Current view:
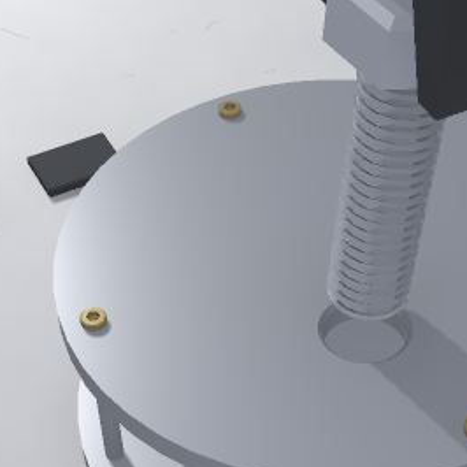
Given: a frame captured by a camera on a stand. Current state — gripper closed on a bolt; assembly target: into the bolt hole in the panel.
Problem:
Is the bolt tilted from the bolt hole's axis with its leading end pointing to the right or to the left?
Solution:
Left
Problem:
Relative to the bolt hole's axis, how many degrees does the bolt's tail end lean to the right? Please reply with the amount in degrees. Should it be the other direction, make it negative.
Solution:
5
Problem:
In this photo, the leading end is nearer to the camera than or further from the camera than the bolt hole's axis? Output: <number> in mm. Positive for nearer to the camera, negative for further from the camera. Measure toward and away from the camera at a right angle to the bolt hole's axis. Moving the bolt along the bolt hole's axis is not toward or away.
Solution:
-5.4
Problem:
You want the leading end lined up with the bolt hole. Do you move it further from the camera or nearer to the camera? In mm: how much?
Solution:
5.4 mm nearer
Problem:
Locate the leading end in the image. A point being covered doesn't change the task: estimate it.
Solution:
x=366, y=293
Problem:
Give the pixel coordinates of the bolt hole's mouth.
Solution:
x=365, y=328
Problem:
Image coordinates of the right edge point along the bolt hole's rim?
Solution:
x=407, y=330
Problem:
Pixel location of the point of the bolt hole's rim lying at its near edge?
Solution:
x=363, y=359
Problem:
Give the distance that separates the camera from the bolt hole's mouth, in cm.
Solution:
33.6 cm
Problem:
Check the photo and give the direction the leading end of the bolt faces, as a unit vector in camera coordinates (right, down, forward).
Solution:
[-0.07, 0.62, 0.78]
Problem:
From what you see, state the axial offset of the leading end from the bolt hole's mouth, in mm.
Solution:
6.5
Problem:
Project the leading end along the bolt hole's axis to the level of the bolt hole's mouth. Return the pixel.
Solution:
x=365, y=312
